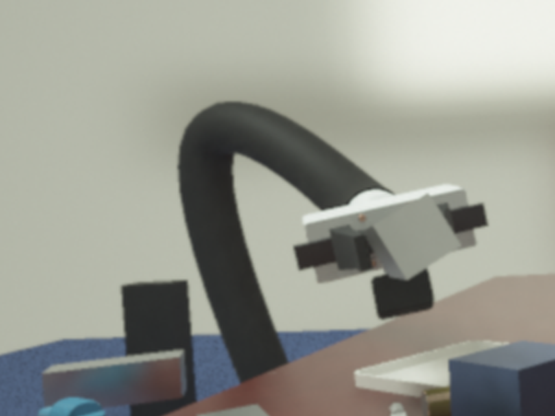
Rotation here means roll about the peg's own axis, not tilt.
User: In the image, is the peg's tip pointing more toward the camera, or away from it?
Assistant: Toward

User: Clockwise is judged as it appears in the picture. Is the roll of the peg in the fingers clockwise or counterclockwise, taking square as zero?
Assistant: Counterclockwise

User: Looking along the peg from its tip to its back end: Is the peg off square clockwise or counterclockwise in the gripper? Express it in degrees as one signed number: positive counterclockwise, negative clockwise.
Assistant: 18

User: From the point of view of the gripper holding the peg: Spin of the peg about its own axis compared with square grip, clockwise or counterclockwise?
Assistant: Clockwise

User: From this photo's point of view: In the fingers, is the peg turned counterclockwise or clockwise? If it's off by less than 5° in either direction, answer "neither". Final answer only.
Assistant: Counterclockwise
